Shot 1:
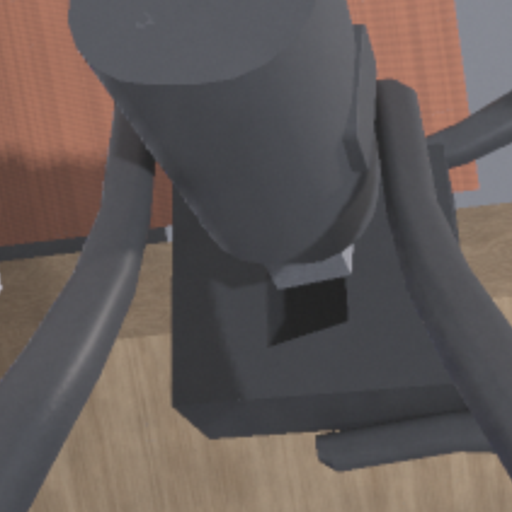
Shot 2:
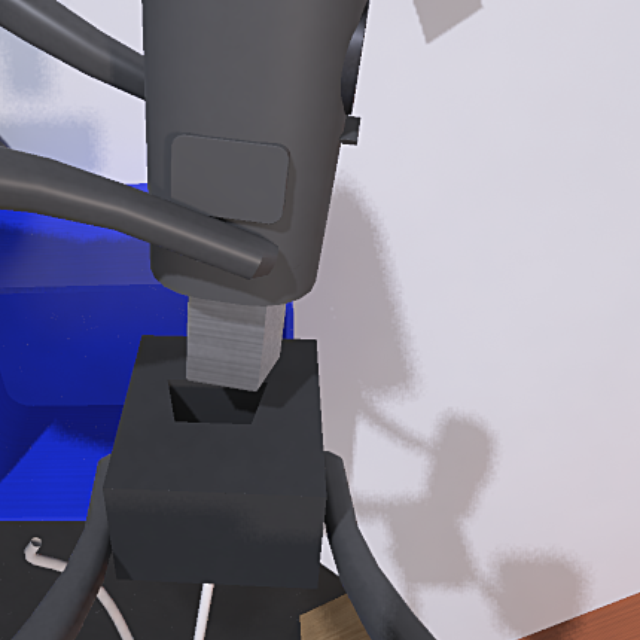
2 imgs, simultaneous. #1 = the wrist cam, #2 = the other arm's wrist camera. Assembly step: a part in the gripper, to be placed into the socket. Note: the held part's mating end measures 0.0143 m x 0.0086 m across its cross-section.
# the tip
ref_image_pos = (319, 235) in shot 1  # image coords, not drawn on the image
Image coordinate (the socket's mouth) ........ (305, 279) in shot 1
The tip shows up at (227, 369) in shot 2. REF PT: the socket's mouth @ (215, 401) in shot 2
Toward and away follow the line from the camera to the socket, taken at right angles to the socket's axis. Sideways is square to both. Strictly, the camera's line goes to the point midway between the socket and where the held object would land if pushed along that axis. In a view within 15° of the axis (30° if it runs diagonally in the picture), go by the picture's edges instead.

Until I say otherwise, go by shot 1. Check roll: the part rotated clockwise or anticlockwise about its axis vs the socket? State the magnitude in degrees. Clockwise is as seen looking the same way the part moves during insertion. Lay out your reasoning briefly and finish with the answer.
Across its tip, its midline runs from (286, 235) to (352, 235)
Matched to the socket, that would run from (286, 239) to (352, 231)
So it's rolled about 7° clockwise
=> 7 degrees clockwise
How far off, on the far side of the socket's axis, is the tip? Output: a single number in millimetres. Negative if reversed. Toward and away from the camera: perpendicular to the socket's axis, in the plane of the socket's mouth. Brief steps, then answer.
Shot 1: tip at (319, 235), socket at (305, 279)
Shot 2: tip at (227, 369), socket at (215, 401)
Let g be the gap along the axis, d the offset away from shot 1's camera, and s the offset to the right in shot 1
s ≈ 4.0 mm
In shot 1 it looks 3.6 mm out along the axis: 0.35 g + 0.94 d - 0.03 s = 3.6
In shot 2 it looks 4.6 mm out along the axis: 0.77 g + 0.2 d - 0.61 s = 4.6
Solving: g = 9.0 mm, d = 0.6 mm
=> +0.6
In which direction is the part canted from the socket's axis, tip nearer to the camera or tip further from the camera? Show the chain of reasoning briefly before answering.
Tip at (319, 235)
50 mm back along its center line: (217, 10)
If it were straight, that would be at (227, 42)
The difference has a component of 33.4 px further from the camera
At about 9.44 px/mm, that's 33.4 / 9.44 = 3.5 mm
Its tail end leans asin(3.5 / 50) = 4° that way, so its tip points nearer to the camera
=> nearer
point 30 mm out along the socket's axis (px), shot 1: (257, 191)
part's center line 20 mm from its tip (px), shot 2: (236, 247)
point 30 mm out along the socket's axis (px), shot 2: (211, 229)
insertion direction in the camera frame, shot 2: [0.02, 0.80, 0.60]
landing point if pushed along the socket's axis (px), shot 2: (227, 416)
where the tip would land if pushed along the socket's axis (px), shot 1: (331, 259)
